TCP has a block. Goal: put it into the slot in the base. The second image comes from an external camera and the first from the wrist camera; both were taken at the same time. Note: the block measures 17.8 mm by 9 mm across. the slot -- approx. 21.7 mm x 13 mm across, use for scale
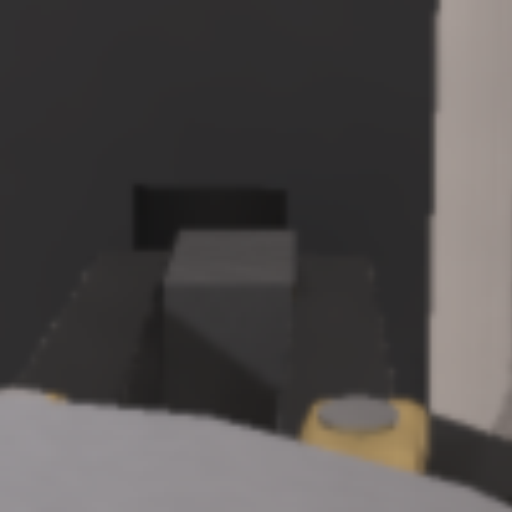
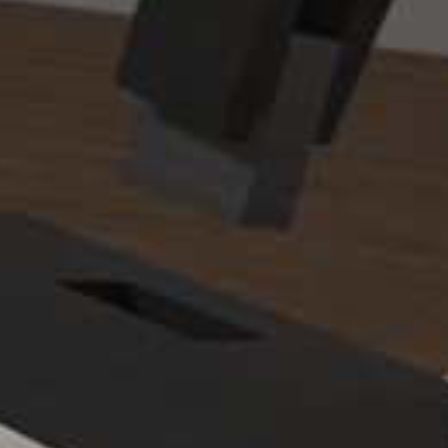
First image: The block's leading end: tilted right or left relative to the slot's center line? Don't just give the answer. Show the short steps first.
Leading end at (236, 340)
20 mm back along its center line: (227, 402)
If it were straight, that would be at (215, 402)
The difference has a component of 11.5 px right
At about 14.25 px/mm, that's 11.5 / 14.25 = 0.8 mm
Its tail end leans asin(0.8 / 20) = 2° that way, so its leading end points left
So: left
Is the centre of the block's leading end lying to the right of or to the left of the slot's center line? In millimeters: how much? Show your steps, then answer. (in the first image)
Leading end at (236, 340), slot at (208, 313)
Gap along the axis ≈ 12.3 mm
Pushed straight in, it lands at (246, 309)
Its miss has a component of 37.7 px right
Scale that way ≈ 11.76 px/mm
Offset = 37.7 / 11.76 = 3.2 mm
So: right, 3.2 mm
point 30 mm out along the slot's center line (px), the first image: (173, 399)
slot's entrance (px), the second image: (161, 310)
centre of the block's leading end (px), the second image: (202, 205)
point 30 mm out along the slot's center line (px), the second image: (225, 50)
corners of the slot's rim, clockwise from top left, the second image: (53, 281), (127, 280), (272, 339), (199, 342)
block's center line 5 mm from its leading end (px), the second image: (214, 162)
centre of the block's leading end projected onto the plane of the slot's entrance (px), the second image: (176, 308)
